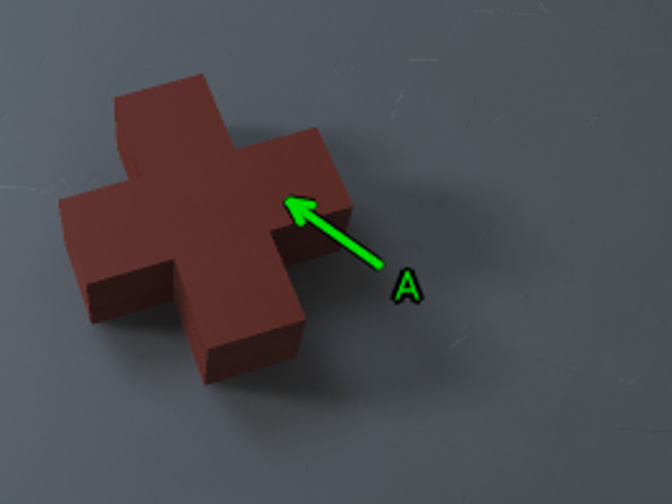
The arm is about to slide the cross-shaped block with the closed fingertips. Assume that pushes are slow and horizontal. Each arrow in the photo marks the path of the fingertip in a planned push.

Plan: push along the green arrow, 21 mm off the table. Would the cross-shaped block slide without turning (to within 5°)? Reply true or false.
false
